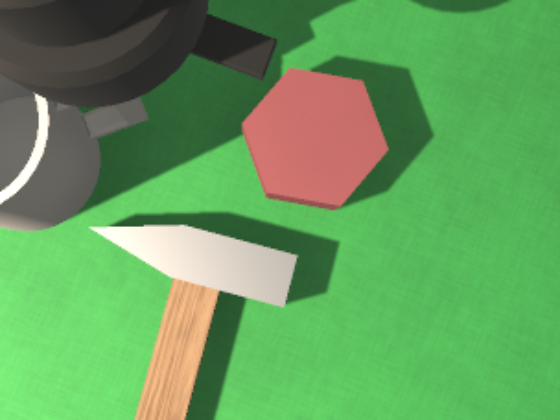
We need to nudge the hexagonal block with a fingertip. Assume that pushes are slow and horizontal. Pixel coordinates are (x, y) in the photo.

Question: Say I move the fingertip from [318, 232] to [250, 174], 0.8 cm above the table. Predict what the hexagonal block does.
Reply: It slides, and turns clockwise by about 20° (seen from above).
